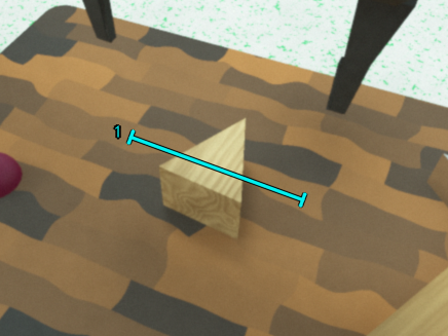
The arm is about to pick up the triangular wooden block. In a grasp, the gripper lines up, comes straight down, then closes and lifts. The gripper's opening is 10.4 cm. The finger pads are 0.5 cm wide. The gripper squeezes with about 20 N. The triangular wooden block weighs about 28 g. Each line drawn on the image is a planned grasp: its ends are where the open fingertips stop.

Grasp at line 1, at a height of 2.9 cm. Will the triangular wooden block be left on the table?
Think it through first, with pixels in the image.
Open fingertips: [130, 137] and [302, 199]
Way in: clear.
The fingers overlap it by 0.7 cm from their tips.
Width at the pads: 3.3 cm
Once gripped, the pads press on it about 25° from head-on.
Weight: about 28 g
Center of mass: [214, 180], 0.1 cm horizontally from the middle of where it's gripped
The pads can hold that.
Answer: No.
